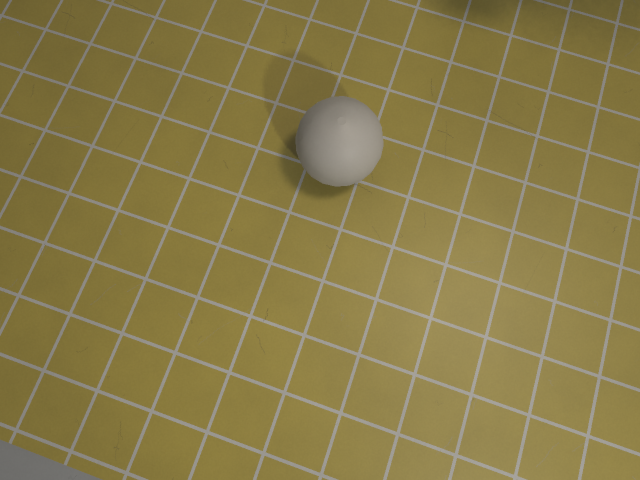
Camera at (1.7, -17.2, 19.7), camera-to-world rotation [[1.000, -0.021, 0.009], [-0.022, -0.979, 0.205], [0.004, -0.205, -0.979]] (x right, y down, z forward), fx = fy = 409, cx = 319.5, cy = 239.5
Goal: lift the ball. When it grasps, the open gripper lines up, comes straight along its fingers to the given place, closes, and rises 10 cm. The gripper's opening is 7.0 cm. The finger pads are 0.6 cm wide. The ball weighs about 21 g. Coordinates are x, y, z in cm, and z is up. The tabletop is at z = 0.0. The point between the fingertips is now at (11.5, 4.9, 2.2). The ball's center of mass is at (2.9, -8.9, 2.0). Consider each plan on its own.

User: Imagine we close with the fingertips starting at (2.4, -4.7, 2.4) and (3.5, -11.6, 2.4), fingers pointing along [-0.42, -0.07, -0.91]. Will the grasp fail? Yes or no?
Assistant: No

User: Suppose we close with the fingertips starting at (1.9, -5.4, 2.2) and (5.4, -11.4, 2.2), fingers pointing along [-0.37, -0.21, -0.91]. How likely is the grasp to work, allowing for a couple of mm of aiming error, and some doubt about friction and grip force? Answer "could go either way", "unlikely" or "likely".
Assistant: could go either way

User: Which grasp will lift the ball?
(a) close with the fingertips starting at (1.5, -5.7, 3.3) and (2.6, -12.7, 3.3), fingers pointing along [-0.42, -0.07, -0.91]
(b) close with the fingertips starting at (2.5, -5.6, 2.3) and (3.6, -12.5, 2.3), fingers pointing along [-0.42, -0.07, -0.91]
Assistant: (b)
